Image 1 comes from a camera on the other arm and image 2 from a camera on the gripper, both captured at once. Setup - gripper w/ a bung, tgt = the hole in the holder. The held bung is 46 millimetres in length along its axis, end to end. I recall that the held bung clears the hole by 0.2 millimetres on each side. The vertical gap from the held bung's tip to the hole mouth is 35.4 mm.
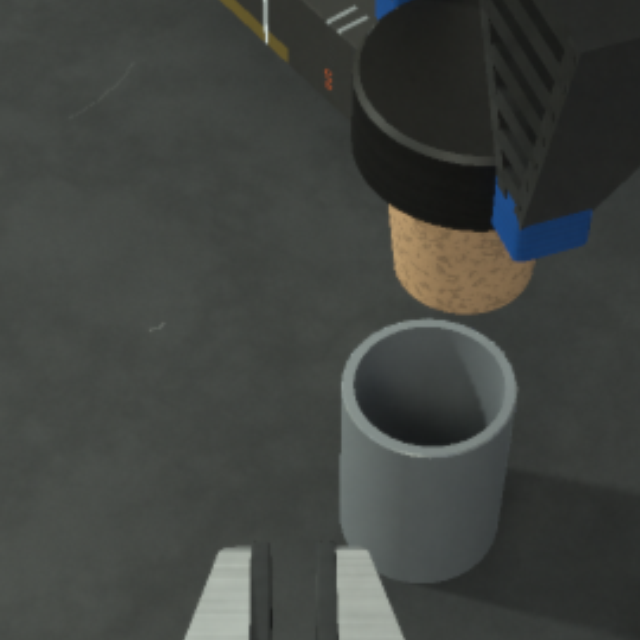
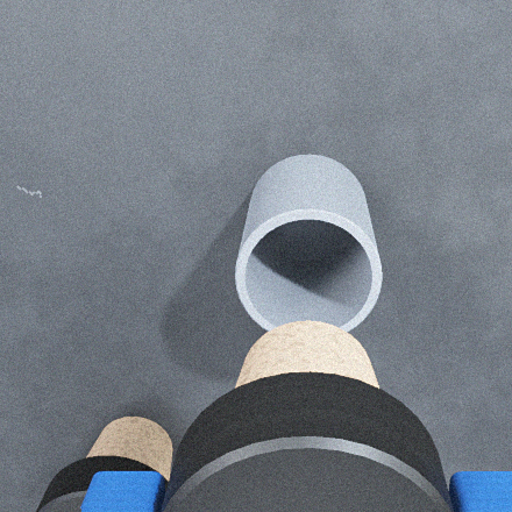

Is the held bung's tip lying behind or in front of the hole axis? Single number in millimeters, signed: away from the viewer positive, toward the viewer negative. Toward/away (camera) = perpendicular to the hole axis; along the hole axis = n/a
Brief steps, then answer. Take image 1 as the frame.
Image 1: tip at (463, 261), hole at (429, 385)
Image 2: tip at (307, 378), hole at (308, 278)
Let g be the gap along the axis, d the offset away from image 1's camera, and s the offset to the right in image 1
s ≈ 4.3 mm
In image 1 it looks 23.0 mm out along the axis: 0.61 g + 0.79 d - 0.01 s = 23.0
In image 2 it looks -0.4 mm across the axis (right is positive): 0.9 d - 0.44 s = -0.4
Solving: g = 35.6 mm, d = 1.7 mm
Answer: 1.7

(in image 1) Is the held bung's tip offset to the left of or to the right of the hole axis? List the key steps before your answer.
Tip at (463, 261), hole at (429, 385)
Gap along the axis ≈ 35.4 mm
Pushed straight in, it lands at (451, 380)
Its miss has a component of 21.6 px to the right
Scale that way ≈ 5.04 px/mm
Offset = 21.6 / 5.04 = 4.3 mm
Answer: Right

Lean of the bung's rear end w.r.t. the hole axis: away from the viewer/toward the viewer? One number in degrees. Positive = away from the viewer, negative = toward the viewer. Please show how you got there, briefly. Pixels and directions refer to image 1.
If it were straight, the bung would be seen about 42° from end-on
It's seen about 42° from end-on
Its rear end leans 42 - 42 = 0°
Answer: 0

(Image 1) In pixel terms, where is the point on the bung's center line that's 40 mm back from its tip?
(480, 95)

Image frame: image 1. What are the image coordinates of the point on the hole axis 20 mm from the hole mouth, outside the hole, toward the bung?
(434, 320)

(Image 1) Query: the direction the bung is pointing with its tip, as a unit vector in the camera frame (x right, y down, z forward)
[0.03, 0.57, 0.82]

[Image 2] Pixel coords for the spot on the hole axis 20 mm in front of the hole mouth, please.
(308, 319)

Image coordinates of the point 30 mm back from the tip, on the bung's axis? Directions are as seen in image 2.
(307, 486)

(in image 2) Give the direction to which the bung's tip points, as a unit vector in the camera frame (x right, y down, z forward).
[0.00, -0.37, 0.93]

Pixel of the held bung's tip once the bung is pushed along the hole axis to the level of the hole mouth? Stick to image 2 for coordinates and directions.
(307, 296)

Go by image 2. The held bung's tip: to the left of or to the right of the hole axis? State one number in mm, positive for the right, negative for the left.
-0.4
